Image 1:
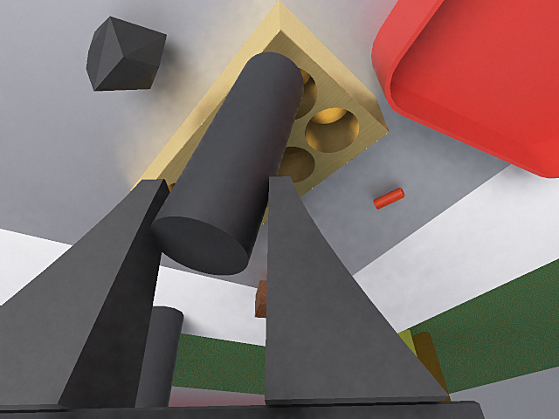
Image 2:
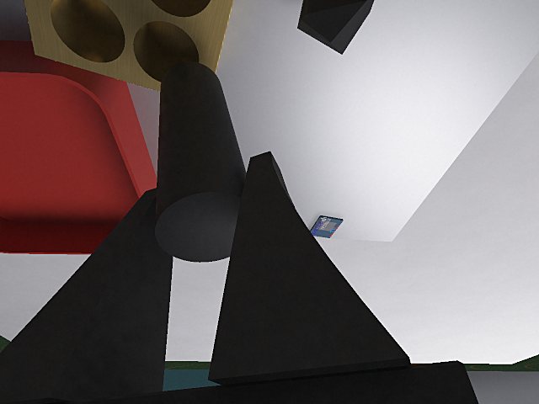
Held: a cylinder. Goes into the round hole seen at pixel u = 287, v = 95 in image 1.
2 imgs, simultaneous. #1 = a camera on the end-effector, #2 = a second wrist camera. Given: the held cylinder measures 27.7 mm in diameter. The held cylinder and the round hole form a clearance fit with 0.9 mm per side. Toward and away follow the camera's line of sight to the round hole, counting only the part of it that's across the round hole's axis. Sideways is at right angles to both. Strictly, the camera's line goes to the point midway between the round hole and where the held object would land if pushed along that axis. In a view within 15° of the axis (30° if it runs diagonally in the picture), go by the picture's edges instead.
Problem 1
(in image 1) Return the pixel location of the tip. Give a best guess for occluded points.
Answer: [272, 84]
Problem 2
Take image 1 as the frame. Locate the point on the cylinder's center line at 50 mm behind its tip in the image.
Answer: [238, 160]
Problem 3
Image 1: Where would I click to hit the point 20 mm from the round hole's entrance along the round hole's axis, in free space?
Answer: [288, 118]
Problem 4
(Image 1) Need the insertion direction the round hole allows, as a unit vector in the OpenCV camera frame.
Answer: [-0.02, -0.76, 0.65]
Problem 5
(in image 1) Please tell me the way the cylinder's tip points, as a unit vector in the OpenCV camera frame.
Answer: [0.22, -0.75, 0.62]
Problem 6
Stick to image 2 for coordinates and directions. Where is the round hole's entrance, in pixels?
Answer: [166, 55]
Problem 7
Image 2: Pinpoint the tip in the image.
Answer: [192, 92]
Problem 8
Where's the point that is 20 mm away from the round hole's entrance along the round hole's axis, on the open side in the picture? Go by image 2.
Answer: [157, 77]
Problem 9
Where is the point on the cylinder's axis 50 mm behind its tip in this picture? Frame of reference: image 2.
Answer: [199, 154]
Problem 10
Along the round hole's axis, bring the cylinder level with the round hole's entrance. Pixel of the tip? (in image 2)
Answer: [196, 76]
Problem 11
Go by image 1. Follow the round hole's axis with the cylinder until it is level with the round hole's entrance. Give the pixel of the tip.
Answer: [272, 67]
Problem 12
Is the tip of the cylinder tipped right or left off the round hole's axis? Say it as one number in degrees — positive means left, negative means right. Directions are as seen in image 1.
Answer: -13
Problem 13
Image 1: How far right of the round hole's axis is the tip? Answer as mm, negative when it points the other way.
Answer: -6.7
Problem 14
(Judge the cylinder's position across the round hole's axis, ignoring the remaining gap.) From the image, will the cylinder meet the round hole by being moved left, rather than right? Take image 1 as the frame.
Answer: No
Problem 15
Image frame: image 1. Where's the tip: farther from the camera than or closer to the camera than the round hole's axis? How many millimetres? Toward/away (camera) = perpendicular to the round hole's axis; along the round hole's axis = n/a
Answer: closer, 14.2 mm
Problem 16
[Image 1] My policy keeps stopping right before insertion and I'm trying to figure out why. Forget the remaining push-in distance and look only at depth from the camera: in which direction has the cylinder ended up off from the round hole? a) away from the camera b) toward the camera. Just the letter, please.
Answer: b
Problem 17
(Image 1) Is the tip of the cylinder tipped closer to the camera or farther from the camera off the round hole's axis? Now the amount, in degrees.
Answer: closer, 1°
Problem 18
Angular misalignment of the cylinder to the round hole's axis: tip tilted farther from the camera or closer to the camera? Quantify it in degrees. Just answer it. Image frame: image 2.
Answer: farther, 11°
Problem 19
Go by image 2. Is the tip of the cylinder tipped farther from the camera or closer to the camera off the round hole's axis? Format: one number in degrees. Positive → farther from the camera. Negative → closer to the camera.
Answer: 11
